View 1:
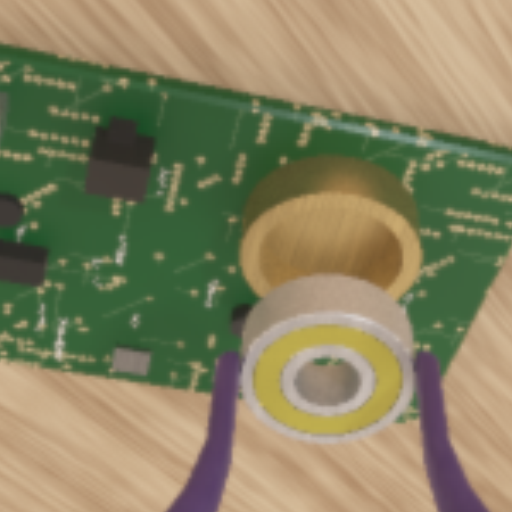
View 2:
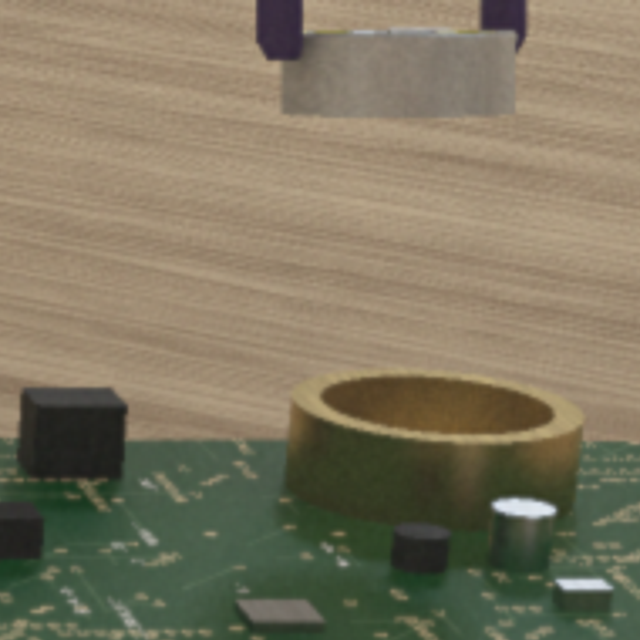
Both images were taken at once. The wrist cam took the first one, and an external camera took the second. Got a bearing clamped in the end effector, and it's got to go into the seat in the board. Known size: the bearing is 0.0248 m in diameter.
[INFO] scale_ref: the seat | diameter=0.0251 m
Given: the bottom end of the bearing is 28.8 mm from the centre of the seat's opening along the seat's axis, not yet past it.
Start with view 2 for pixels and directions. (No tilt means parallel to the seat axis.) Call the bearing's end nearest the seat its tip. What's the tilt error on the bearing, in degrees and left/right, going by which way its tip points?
4° right

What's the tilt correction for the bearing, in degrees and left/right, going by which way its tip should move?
4° left

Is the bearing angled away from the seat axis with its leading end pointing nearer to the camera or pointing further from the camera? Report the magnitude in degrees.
Nearer, 8°

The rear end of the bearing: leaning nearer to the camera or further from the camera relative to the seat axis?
Further

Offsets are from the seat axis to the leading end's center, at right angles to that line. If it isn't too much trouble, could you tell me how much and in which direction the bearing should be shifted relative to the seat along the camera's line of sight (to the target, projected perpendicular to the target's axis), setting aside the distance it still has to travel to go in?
10.2 mm toward the camera

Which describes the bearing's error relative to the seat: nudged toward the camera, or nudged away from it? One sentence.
It's nudged away from the camera.
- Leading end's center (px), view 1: [327, 341]
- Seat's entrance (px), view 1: [330, 260]
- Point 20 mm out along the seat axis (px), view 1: [331, 350]
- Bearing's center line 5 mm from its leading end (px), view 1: [327, 365]
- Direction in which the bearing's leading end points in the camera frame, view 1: [0.00, -0.56, 0.83]
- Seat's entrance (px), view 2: [437, 404]
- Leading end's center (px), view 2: [397, 113]
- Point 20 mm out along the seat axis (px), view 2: [455, 219]
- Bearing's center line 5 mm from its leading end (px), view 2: [398, 65]
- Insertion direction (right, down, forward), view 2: [-0.06, 0.93, 0.36]
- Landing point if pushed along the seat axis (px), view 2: [372, 376]
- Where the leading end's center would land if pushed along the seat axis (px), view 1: [327, 207]

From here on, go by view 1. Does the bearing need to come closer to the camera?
No.

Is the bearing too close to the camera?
Yes.
